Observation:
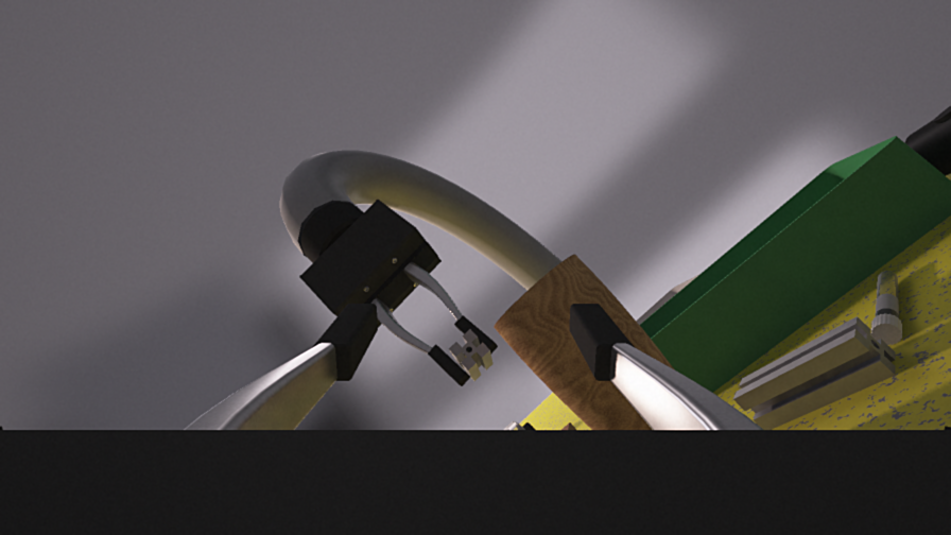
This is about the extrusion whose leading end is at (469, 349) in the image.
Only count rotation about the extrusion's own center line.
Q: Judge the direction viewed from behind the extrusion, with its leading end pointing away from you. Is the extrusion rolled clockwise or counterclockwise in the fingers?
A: Counterclockwise
